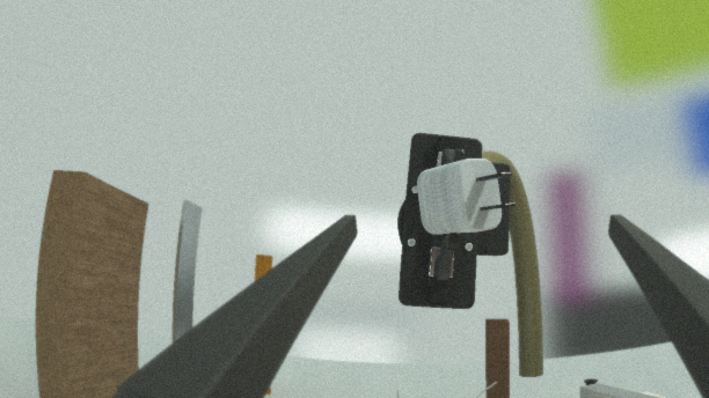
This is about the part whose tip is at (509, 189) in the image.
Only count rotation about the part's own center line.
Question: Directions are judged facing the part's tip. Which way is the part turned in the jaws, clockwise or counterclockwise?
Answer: counterclockwise
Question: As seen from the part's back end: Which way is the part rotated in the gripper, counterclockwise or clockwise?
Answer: clockwise
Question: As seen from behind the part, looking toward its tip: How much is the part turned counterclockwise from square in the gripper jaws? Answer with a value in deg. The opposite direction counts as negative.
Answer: -14
